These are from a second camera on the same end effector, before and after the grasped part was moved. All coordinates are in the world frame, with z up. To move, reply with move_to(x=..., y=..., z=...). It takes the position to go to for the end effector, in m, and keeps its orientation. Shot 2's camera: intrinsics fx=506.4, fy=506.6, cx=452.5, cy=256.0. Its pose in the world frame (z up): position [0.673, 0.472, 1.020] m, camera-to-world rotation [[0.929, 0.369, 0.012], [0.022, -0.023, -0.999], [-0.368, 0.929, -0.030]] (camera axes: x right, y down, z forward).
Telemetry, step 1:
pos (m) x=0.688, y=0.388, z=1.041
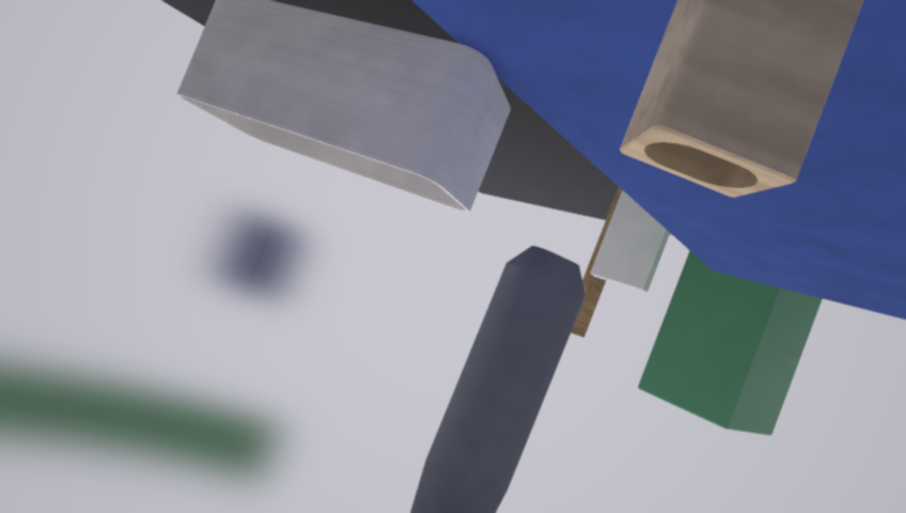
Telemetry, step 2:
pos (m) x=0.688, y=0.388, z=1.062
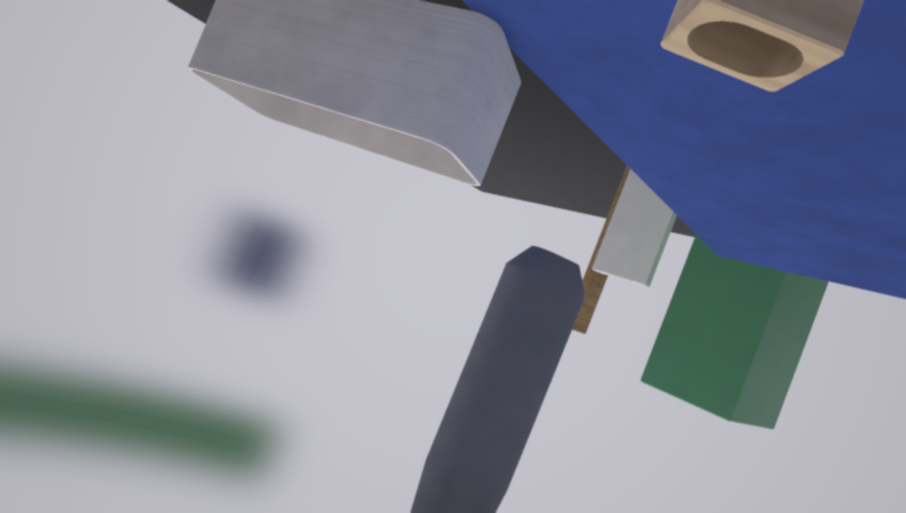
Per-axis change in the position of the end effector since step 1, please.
x=0.000, y=0.000, z=0.021
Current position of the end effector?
x=0.688, y=0.388, z=1.062
